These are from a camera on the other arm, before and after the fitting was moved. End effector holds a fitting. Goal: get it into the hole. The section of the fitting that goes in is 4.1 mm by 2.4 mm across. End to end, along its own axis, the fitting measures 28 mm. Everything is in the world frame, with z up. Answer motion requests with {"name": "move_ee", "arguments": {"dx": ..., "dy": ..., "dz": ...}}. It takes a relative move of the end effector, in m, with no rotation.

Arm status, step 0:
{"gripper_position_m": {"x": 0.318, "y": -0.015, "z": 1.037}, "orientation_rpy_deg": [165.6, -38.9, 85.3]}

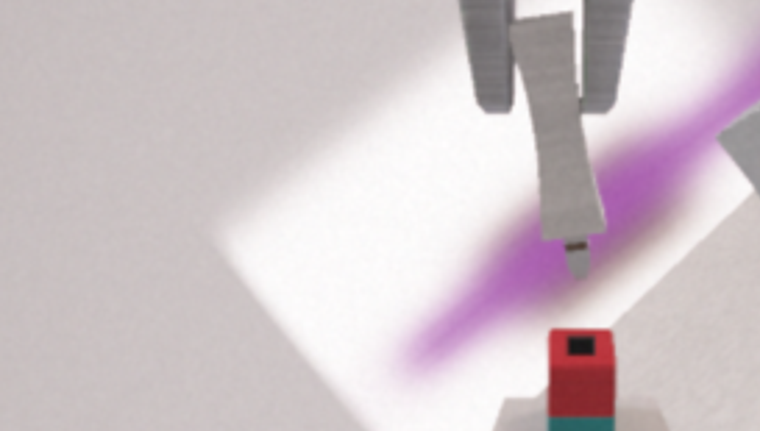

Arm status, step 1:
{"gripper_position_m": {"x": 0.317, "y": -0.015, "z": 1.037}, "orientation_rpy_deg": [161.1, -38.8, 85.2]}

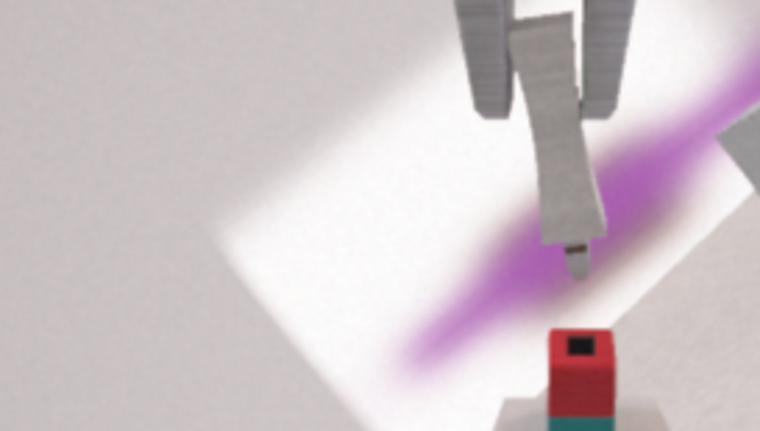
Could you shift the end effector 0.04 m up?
{"name": "move_ee", "arguments": {"dx": 0.000, "dy": 0.000, "dz": 0.040}}

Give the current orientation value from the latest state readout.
[161.1, -38.8, 85.2]

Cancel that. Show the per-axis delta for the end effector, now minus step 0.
{"x": -0.001, "y": 0.000, "z": 0.000}

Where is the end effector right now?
{"x": 0.317, "y": -0.015, "z": 1.037}
